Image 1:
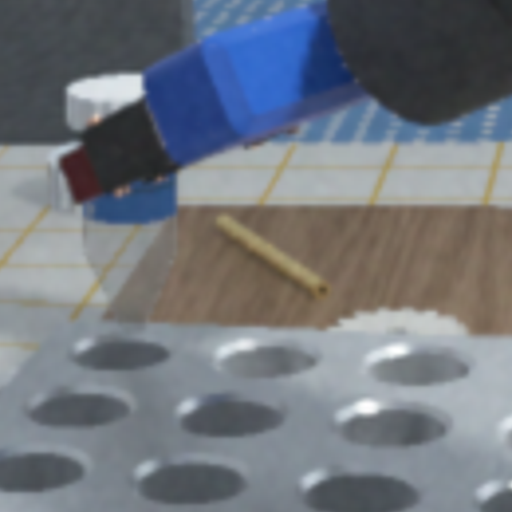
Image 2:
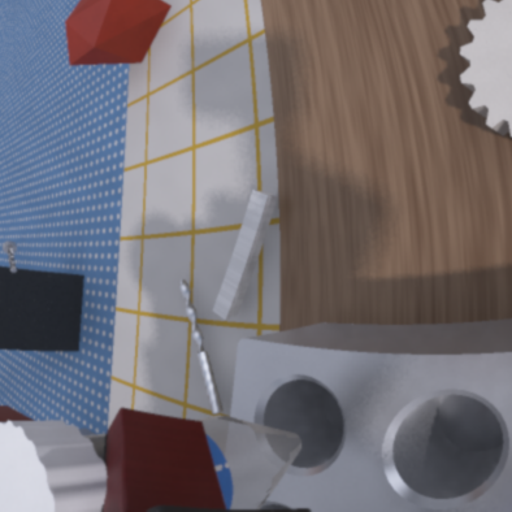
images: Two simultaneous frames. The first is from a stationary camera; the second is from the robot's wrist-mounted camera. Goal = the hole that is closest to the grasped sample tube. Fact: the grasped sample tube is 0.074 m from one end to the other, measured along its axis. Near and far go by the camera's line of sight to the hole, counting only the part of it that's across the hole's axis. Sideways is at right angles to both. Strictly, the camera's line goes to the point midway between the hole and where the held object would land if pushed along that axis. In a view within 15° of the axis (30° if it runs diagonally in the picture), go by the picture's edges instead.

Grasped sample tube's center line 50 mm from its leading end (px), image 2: (131, 492)
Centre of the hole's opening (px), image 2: (296, 426)
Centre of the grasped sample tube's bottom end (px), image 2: (291, 443)
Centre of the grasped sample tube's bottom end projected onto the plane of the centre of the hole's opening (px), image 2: (309, 435)
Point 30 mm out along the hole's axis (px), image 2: (217, 455)
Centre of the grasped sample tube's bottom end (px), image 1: (133, 329)
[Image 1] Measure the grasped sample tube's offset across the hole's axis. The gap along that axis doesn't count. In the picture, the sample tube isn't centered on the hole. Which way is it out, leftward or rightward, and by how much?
Rightward, 3.8 mm
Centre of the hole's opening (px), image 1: (121, 351)
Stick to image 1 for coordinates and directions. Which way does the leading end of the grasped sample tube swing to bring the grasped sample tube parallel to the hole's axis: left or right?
Right
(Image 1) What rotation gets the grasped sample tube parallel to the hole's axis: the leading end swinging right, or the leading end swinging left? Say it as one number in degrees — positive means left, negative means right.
-2
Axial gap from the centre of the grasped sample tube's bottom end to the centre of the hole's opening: 7.9 mm
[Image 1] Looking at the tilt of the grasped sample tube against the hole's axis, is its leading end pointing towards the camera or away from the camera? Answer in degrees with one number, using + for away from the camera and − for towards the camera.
-2
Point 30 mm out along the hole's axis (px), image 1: (115, 257)
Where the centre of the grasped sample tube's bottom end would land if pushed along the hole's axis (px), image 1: (134, 354)
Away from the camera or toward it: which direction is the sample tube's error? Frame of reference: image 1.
Toward the camera.
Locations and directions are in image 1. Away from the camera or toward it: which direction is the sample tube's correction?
Away from the camera.
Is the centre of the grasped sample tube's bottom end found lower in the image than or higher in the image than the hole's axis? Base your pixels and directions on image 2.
Lower
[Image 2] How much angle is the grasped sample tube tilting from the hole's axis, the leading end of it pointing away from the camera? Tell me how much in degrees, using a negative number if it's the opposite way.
3
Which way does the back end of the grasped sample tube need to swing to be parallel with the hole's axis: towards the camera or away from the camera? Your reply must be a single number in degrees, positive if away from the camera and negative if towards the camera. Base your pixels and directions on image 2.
3
